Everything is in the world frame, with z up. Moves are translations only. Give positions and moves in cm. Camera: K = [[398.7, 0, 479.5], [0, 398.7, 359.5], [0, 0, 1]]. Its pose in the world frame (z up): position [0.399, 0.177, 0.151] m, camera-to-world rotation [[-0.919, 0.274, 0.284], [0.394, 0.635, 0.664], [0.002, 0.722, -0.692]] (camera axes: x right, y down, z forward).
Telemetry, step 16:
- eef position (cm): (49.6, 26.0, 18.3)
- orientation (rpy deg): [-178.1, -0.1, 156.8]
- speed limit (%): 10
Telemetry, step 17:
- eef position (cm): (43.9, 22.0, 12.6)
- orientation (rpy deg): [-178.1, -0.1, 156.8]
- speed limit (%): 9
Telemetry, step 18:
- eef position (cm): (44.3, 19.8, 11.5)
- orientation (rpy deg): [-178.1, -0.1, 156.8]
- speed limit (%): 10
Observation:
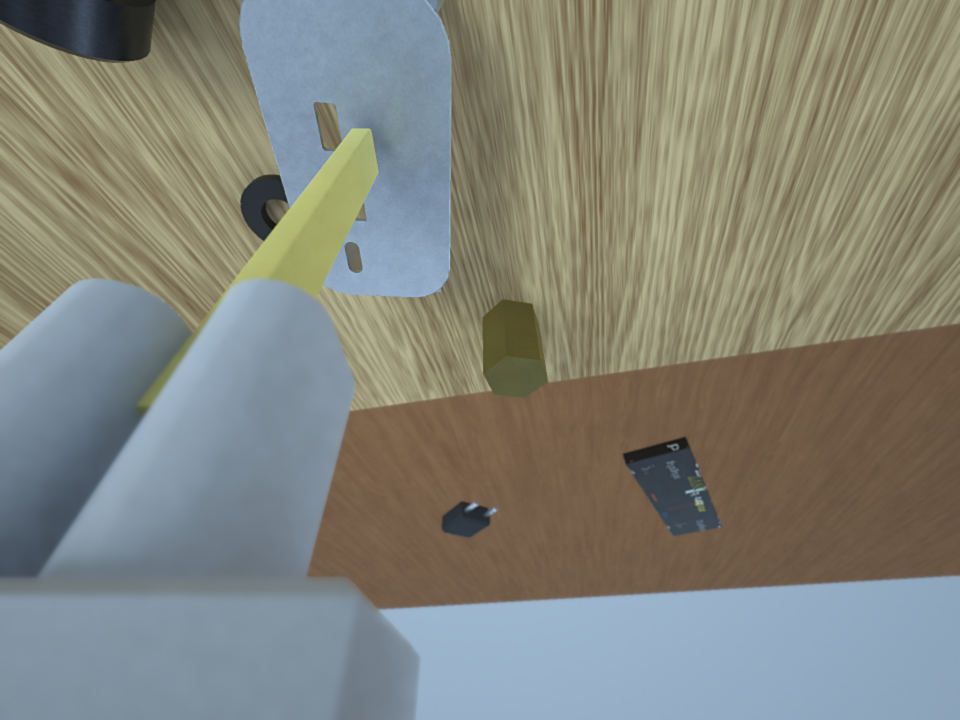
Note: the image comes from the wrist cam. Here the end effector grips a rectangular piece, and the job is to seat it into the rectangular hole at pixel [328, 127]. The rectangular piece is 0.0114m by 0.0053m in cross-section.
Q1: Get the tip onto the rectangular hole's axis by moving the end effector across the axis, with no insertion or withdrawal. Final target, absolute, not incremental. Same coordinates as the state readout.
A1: (45.1, 19.0, 11.5)
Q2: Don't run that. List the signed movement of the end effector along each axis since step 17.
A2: (0.4, -2.2, -1.1)
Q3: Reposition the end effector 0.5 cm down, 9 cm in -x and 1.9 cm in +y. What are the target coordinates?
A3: (35.3, 21.7, 11.0)
